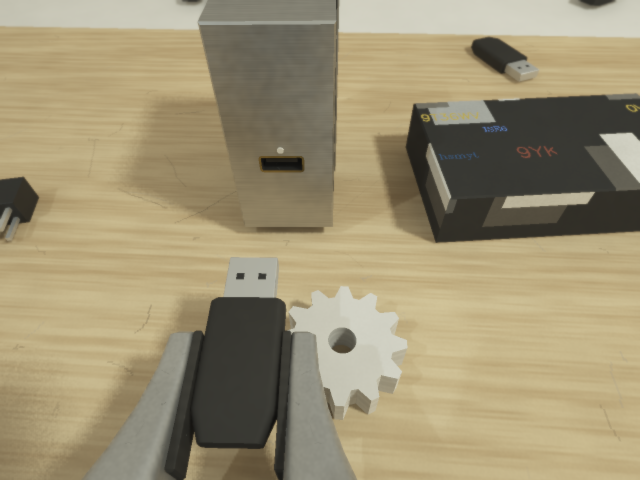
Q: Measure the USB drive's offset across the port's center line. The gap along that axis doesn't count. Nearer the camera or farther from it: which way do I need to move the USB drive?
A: Nearer the camera.
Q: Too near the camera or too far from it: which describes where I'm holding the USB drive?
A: Too far from it.
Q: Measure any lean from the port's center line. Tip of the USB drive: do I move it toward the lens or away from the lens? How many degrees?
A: Away from the lens, 3°
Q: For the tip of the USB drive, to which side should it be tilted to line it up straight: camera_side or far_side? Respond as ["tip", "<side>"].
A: ["tip", "far_side"]
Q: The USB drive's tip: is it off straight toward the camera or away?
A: Toward, by 3°.
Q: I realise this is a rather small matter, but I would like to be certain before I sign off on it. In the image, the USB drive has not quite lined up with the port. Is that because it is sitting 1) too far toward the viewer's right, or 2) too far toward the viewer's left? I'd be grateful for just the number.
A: 2
